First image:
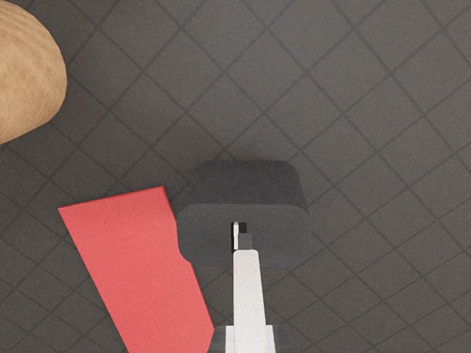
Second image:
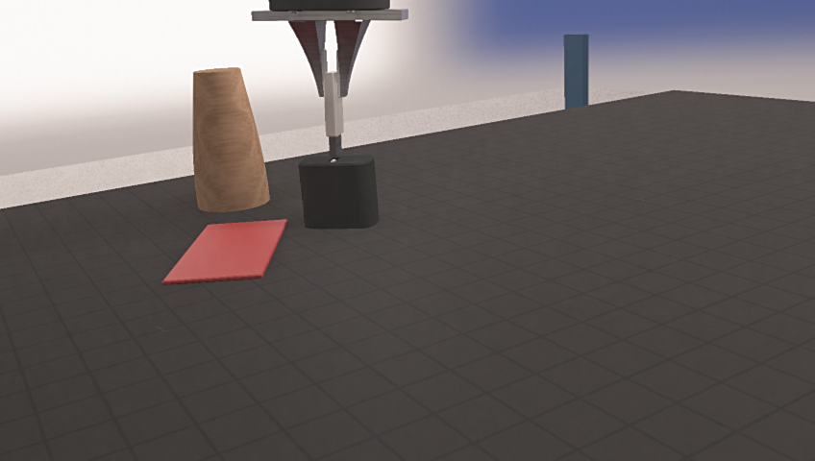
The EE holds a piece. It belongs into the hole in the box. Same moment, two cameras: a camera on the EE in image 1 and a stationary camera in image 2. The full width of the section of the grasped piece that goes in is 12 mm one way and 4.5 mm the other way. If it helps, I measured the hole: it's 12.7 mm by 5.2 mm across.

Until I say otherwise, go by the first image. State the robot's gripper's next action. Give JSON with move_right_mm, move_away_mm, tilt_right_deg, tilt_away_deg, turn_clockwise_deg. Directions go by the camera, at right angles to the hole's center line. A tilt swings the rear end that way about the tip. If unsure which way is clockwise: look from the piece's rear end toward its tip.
{"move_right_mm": -2.1, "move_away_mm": -1.2, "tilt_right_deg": -3, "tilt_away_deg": 0, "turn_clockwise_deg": 0}
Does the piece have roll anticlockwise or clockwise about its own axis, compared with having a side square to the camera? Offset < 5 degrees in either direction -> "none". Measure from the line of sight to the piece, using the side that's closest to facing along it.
none
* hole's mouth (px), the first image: (238, 238)
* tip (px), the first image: (244, 248)
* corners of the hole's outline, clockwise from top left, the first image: (230, 222), (246, 222), (246, 254), (231, 254)
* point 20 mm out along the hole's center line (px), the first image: (236, 278)
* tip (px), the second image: (335, 153)
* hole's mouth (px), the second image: (333, 159)
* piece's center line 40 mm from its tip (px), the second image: (332, 87)
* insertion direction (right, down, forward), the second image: [0.07, 0.96, 0.28]
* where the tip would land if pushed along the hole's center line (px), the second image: (336, 159)
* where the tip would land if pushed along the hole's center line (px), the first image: (244, 241)
